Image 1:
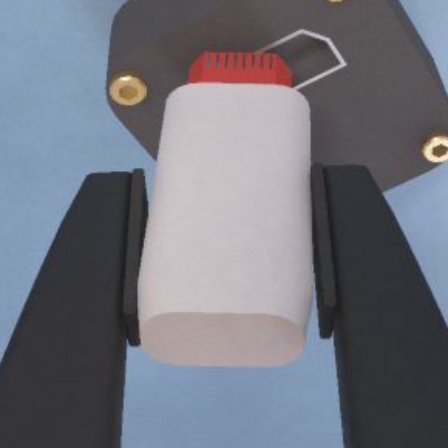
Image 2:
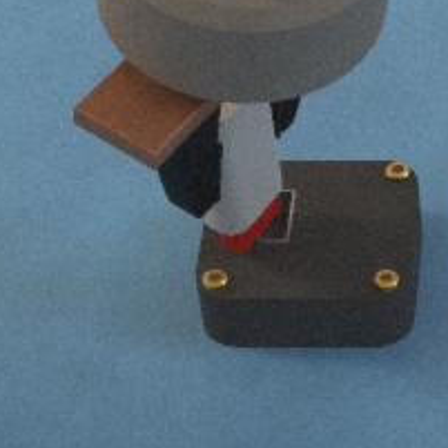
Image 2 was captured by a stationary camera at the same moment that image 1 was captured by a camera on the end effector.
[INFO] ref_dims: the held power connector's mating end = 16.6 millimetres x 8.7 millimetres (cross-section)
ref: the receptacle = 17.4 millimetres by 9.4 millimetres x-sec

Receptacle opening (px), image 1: [283, 67]
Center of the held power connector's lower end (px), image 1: [240, 71]
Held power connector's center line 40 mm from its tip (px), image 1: [226, 280]
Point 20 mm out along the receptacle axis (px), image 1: [296, 149]
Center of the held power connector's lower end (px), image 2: [247, 225]
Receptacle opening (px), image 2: [270, 215]
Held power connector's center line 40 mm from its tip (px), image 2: [228, 117]
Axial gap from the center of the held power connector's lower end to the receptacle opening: 2 mm
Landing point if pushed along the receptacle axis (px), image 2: [248, 231]
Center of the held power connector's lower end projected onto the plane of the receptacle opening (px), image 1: [239, 63]

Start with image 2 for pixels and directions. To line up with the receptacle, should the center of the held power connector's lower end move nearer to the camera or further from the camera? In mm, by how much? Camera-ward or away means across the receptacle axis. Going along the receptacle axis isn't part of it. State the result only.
Further, 5 mm

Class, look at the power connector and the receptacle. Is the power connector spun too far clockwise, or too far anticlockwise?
clockwise

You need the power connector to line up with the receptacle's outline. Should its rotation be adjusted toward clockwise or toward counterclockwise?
It should be adjusted toward counterclockwise.

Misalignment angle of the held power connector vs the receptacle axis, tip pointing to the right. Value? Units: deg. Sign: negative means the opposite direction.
1

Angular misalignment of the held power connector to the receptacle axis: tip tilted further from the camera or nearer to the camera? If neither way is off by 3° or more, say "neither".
Further

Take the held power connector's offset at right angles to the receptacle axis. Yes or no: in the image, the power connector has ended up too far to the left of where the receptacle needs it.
Yes

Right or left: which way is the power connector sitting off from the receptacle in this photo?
left
